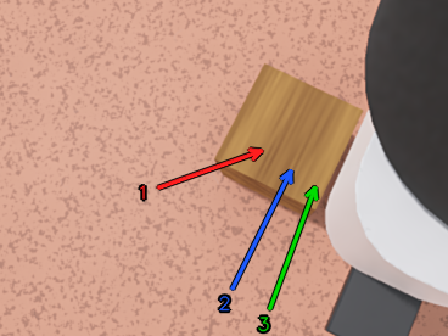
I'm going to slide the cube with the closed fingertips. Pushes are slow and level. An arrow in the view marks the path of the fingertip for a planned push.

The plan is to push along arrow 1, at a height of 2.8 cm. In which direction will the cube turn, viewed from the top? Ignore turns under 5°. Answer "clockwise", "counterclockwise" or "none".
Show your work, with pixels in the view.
The push goes from (159, 187) to (260, 151).
In the view, it goes mostly right.
The center of mass is at (287, 145). Projected to the push's height, it's at (288, 141).
The push's line passes through the center of mass.
Pushing right, through the center of mass, slides it with almost no turn.
Answer: none
